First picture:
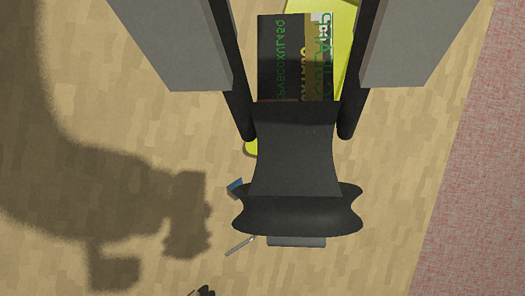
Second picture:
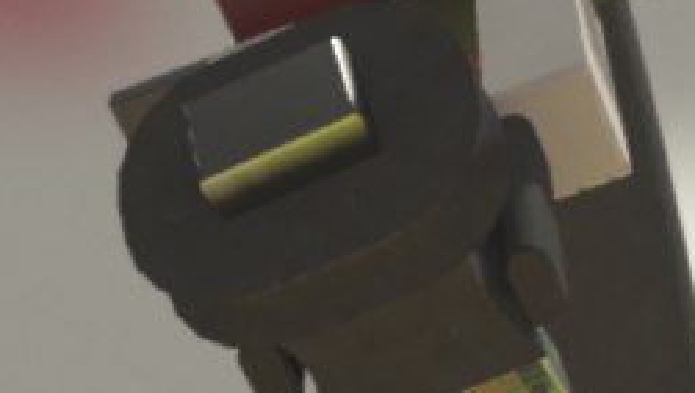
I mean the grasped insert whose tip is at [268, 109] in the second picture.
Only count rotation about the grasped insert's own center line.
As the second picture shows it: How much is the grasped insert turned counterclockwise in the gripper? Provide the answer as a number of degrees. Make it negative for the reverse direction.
4
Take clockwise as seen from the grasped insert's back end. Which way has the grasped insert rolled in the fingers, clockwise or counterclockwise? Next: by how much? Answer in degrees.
clockwise, 4°
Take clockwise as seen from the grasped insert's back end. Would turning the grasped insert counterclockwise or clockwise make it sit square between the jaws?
counterclockwise
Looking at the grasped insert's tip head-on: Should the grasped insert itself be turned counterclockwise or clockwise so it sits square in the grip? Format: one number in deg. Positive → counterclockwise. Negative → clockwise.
-4
